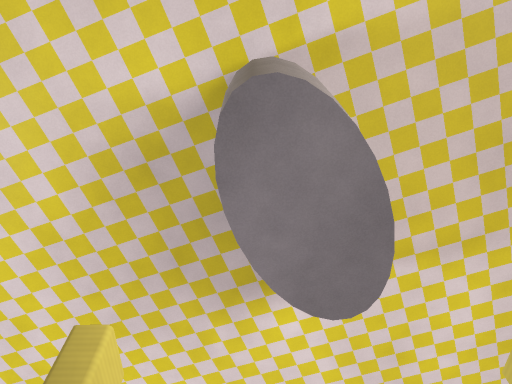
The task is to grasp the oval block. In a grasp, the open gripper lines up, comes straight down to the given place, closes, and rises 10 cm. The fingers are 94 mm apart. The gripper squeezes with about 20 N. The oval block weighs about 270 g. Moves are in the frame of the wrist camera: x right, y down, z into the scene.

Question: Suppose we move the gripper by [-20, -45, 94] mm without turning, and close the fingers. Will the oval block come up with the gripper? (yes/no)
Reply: no
